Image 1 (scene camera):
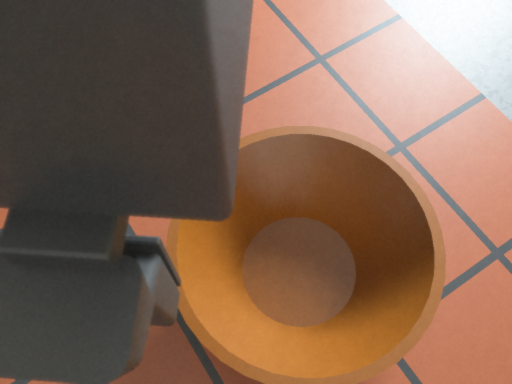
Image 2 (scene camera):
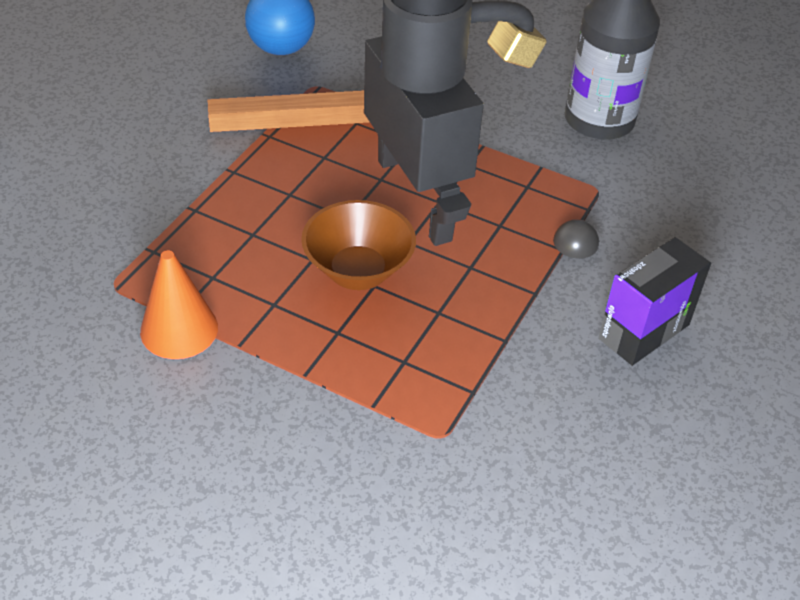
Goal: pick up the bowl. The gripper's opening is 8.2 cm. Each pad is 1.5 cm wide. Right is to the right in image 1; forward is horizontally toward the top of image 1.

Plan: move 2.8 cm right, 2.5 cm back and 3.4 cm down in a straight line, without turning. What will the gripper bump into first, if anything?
Nothing
